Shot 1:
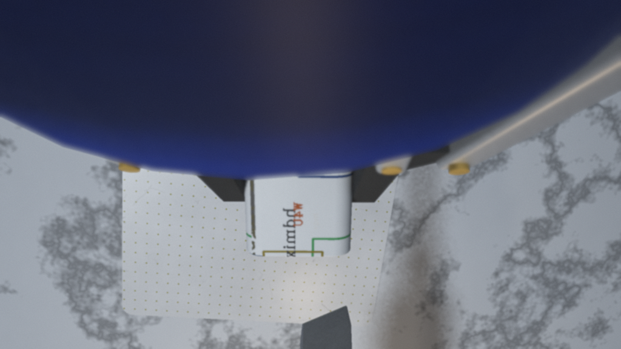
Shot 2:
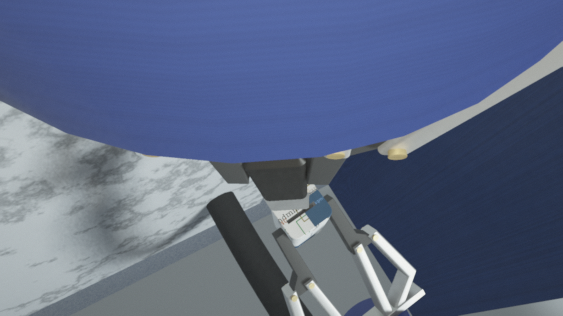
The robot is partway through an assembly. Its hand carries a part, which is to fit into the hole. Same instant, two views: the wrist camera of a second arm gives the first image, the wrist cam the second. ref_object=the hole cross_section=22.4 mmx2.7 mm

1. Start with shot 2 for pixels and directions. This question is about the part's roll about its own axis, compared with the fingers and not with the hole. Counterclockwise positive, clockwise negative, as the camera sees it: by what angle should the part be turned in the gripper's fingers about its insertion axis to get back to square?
-4°
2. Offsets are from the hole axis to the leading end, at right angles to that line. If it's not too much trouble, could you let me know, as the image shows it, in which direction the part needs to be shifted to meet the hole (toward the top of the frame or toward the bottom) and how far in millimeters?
Toward the top of the frame, 2.9 mm
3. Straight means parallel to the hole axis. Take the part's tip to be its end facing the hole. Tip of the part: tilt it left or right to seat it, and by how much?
Left by 3°
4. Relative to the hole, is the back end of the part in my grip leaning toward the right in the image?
No
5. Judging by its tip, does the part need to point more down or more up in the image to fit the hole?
down
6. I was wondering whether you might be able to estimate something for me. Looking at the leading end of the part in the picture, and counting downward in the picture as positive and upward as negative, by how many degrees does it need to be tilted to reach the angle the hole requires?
+2°
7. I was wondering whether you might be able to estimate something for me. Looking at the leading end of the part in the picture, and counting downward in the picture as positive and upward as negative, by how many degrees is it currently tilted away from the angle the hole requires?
-2°
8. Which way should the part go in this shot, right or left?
It should go right.
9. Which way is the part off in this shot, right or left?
It's off to the left.
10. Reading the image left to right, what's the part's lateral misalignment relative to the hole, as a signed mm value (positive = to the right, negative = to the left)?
-7.4 mm
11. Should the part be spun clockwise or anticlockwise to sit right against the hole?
anticlockwise
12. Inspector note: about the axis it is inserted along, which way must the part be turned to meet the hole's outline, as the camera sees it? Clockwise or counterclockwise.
counterclockwise
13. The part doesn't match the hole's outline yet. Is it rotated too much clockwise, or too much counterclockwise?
It's rotated too much clockwise.
